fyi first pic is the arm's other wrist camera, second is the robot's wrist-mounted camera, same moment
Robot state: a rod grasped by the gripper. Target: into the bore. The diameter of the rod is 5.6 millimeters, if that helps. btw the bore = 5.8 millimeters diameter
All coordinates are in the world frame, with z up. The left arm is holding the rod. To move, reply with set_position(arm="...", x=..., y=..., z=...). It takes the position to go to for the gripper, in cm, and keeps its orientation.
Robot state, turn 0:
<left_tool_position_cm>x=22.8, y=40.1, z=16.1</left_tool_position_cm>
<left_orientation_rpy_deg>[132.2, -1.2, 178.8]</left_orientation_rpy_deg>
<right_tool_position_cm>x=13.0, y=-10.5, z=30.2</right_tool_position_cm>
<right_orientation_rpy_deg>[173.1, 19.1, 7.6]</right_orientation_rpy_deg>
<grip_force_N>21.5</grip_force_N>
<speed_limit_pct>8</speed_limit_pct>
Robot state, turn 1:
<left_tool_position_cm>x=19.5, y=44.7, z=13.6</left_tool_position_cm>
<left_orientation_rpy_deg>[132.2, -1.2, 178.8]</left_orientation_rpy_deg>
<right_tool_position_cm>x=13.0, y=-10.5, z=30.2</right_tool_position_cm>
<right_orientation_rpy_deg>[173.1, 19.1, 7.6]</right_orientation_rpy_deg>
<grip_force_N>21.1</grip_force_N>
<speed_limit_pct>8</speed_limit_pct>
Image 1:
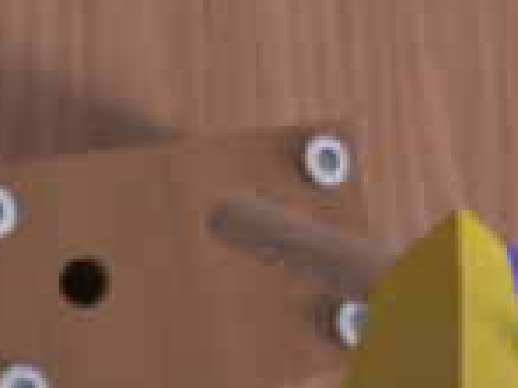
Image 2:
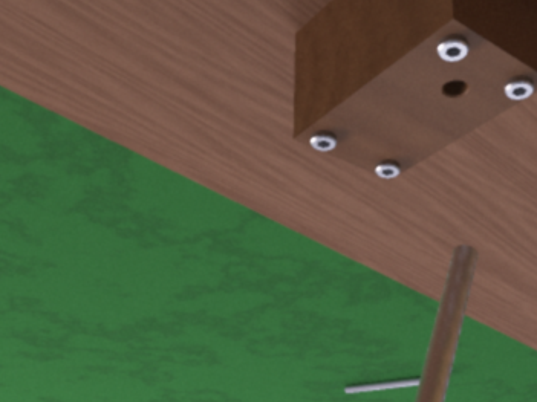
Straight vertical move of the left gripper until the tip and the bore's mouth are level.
set_position(arm="left", x=19.5, y=44.7, z=9.5)
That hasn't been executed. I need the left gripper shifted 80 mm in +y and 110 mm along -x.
set_position(arm="left", x=8.5, y=52.7, z=13.6)
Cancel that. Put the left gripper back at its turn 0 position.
set_position(arm="left", x=22.8, y=40.1, z=16.1)
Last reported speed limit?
8%
